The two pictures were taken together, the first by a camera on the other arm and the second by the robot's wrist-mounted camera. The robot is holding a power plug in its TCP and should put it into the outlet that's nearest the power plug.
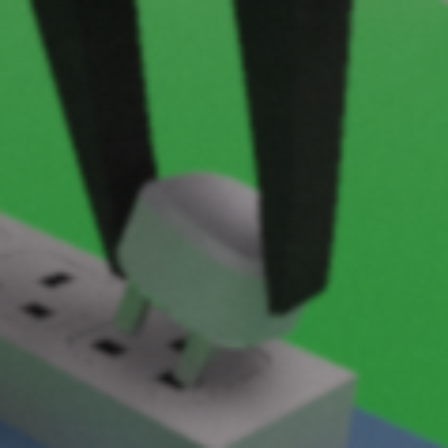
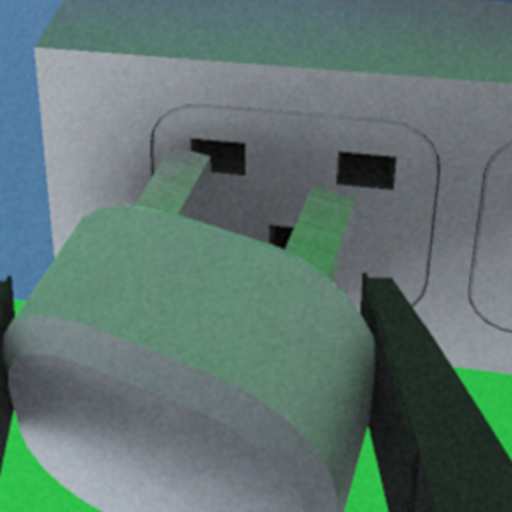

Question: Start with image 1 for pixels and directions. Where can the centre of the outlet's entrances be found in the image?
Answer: [168, 352]
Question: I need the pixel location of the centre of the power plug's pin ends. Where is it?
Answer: [180, 348]
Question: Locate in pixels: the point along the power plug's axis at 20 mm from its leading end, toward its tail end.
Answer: [209, 282]
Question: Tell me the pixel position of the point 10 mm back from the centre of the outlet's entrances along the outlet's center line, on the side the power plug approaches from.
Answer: [170, 316]
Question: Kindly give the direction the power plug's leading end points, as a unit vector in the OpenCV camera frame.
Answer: [-0.33, 0.83, 0.44]
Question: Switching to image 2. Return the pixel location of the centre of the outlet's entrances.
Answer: [289, 214]
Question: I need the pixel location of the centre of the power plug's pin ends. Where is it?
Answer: [262, 223]
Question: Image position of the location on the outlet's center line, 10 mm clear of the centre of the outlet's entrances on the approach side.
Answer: [285, 261]
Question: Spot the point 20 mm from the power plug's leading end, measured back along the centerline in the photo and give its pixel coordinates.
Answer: [211, 333]
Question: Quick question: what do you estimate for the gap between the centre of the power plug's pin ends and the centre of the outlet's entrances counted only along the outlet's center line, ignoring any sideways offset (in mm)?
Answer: 2.6 mm
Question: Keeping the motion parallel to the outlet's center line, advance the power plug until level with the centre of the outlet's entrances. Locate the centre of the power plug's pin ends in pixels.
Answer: [263, 211]
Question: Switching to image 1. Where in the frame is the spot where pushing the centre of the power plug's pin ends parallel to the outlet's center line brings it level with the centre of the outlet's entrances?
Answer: [179, 357]
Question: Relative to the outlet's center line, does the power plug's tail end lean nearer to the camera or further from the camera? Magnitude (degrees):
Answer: Nearer, 4°
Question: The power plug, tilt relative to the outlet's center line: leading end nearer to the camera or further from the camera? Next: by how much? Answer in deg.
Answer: Further, 4°
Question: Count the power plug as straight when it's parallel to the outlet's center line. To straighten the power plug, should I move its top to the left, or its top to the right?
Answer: Top to the left
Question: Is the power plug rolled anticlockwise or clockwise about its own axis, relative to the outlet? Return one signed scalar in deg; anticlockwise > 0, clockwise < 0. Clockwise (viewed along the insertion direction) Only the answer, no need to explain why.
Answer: 0
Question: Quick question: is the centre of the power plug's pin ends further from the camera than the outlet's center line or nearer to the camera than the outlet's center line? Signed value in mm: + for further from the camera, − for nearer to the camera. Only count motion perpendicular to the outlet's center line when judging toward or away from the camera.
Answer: -2.5
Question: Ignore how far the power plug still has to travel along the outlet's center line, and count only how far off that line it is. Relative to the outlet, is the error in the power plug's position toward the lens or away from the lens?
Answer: Toward the lens
